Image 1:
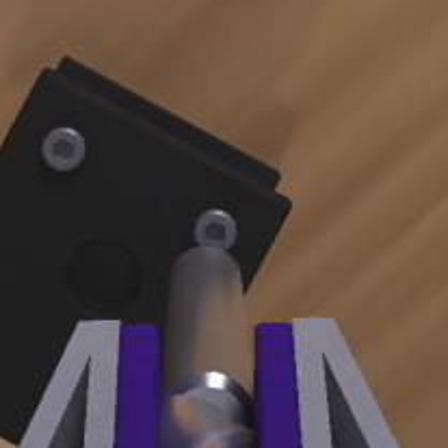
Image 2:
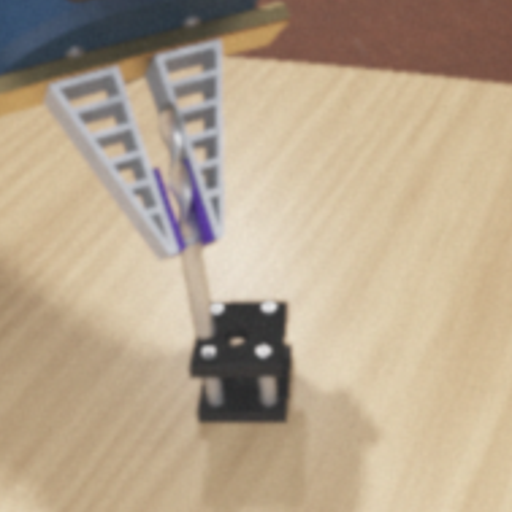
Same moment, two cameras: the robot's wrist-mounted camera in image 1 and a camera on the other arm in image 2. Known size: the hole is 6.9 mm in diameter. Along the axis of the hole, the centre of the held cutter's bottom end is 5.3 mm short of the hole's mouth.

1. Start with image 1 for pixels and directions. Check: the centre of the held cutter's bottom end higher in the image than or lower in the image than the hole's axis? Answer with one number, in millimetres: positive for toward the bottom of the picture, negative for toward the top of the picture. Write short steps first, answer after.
Leading end at (205, 279), hole at (103, 279)
Gap along the axis ≈ 5.3 mm
Pushed straight in, it lands at (205, 266)
Its miss has a component of 12.4 px toward the top of the picture
Scale that way ≈ 10.54 px/mm
Offset = 12.4 / 10.54 = 1.2 mm
Final answer: -1.2
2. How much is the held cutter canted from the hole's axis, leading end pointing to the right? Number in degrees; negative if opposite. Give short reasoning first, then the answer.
Leading end at (205, 279)
30 mm back along its center line: (207, 409)
If it were straight, that would be at (206, 383)
The difference has a component of 0.6 px to the right
At about 14.74 px/mm, that's 0.6 / 14.74 = 0.0 mm
Its back end leans asin(0.0 / 30) = 0° that way
Final answer: 0
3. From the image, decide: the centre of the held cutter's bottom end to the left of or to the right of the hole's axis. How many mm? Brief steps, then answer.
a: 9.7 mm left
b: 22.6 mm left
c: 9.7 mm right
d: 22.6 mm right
Leading end at (205, 279), hole at (103, 279)
Gap along the axis ≈ 5.3 mm
Pushed straight in, it lands at (205, 266)
Its miss has a component of 102.0 px to the right
Scale that way ≈ 10.52 px/mm
Offset = 102.0 / 10.52 = 9.7 mm
Final answer: c
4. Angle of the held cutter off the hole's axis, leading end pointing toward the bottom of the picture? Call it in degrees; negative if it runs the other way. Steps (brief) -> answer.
Leading end at (205, 279)
30 mm back along its center line: (207, 409)
If it were straight, that would be at (206, 383)
The difference has a component of 26.5 px toward the bottom of the picture
At about 14.79 px/mm, that's 26.5 / 14.79 = 1.8 mm
Its back end leans asin(1.8 / 30) = 3° that way, so its leading end points toward the top of the picture
Final answer: -3
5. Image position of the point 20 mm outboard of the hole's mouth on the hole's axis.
(84, 337)
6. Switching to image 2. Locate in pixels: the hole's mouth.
(235, 335)
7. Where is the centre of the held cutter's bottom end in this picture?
(205, 333)
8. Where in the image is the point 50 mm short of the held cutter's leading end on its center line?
(179, 183)
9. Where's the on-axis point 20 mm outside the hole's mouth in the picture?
(228, 281)
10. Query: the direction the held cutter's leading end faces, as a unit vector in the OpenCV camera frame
[0.11, 0.84, 0.54]
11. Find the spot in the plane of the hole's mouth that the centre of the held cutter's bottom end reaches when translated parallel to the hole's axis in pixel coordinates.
(207, 347)
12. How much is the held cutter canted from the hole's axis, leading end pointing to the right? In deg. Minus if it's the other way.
+1
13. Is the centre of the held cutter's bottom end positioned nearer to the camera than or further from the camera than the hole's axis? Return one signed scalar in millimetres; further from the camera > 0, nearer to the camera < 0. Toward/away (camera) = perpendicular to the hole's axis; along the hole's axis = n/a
-4.0
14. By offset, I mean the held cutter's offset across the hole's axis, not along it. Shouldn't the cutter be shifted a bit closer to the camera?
No
